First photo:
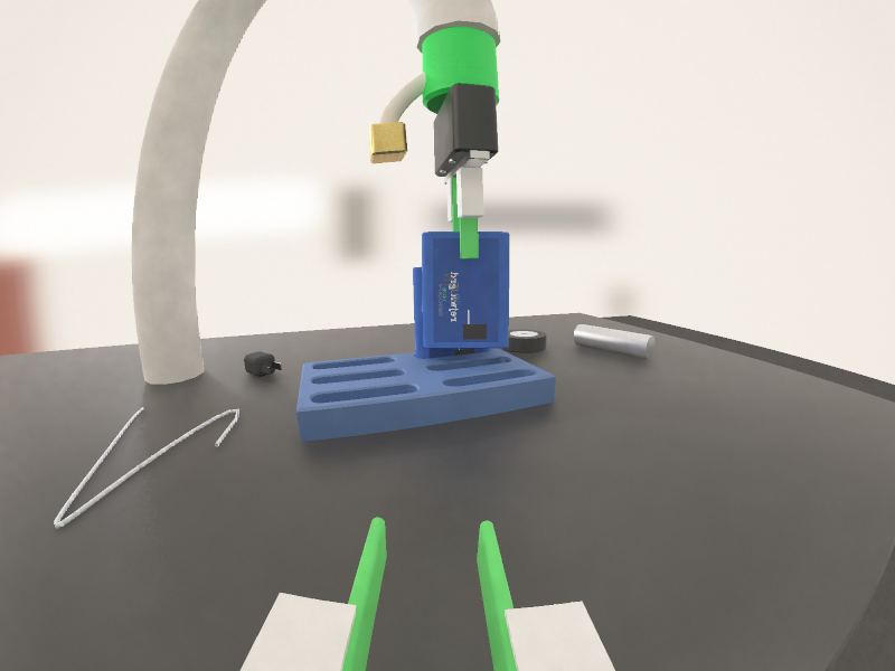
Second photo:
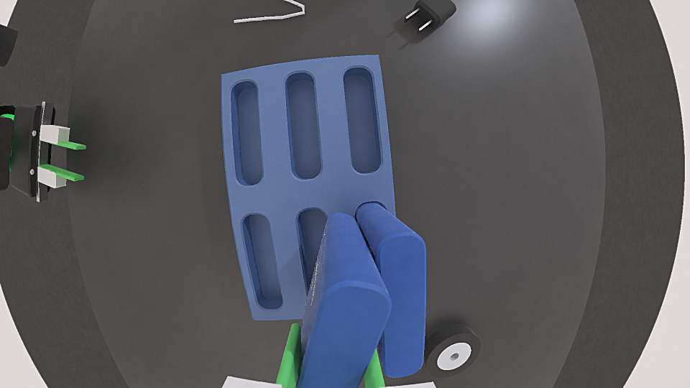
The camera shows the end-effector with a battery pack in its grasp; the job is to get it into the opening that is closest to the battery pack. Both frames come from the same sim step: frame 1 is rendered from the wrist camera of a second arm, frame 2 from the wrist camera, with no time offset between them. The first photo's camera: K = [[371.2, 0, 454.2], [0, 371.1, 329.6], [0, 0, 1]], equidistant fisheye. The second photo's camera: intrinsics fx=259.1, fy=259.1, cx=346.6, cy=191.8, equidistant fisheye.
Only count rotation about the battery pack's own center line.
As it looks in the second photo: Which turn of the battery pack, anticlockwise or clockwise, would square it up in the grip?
anticlockwise

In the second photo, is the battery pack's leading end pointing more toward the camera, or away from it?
away

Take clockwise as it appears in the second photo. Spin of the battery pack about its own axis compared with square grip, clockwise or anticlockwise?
clockwise

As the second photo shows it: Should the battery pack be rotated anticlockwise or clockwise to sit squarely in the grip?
anticlockwise
